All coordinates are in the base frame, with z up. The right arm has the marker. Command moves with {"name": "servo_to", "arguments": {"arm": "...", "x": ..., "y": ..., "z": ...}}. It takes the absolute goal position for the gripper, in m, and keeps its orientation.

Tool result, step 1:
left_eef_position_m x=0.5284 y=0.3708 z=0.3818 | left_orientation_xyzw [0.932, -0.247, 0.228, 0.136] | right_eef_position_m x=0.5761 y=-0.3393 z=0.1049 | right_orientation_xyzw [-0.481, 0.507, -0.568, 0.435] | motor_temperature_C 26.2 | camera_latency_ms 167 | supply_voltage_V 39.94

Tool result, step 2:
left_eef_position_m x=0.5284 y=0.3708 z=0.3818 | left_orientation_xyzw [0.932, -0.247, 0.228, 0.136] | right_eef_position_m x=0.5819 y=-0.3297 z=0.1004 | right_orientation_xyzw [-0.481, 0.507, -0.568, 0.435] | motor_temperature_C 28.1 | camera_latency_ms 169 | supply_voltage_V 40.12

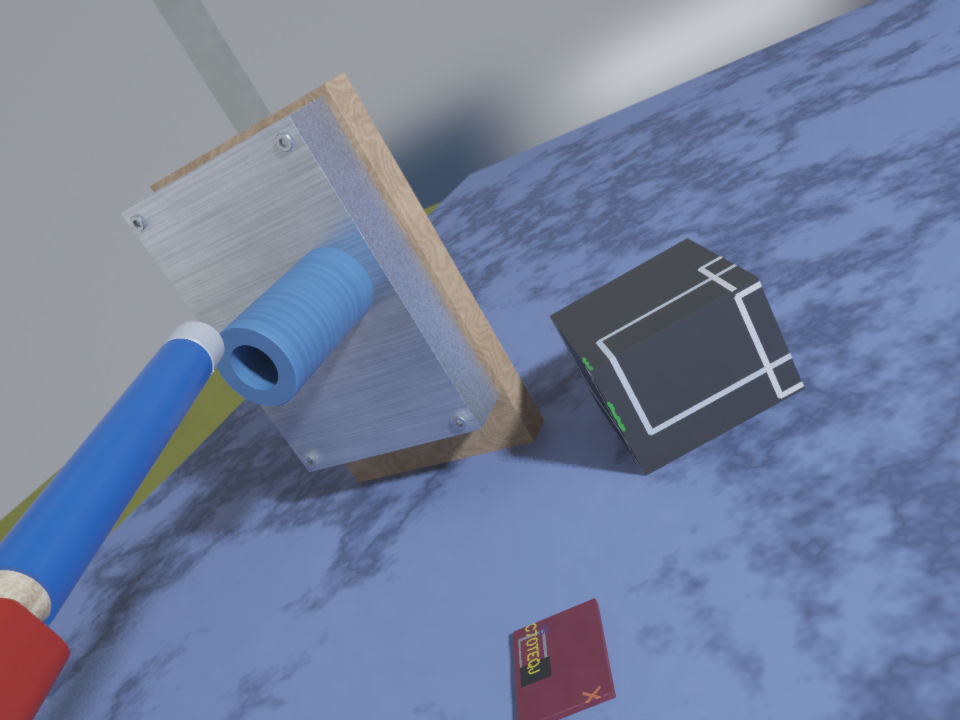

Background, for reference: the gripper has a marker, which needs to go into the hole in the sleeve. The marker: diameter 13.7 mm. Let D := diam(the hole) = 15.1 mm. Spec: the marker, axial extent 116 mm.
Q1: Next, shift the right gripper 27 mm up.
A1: {"name": "servo_to", "arguments": {"arm": "right", "x": 0.5819, "y": -0.3297, "z": 0.1274}}
